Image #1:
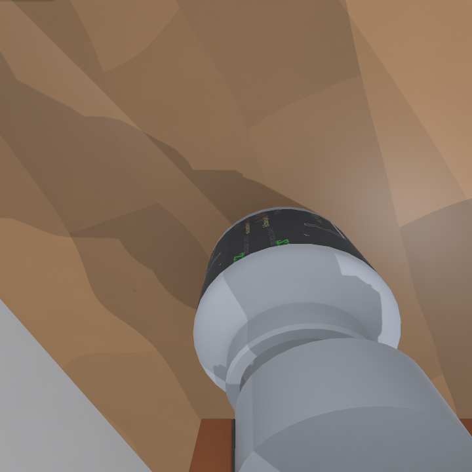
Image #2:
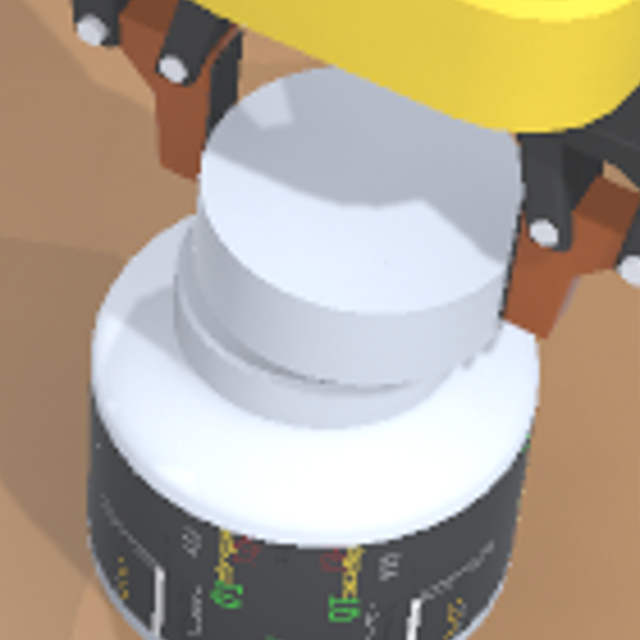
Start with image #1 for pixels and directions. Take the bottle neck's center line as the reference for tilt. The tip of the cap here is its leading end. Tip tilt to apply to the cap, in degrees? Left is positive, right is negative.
-2°
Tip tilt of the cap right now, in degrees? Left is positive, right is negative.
+2°
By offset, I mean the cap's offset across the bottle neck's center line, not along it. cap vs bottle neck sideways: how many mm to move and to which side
5.3 mm, left
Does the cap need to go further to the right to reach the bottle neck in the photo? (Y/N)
N
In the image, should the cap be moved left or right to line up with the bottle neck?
Left
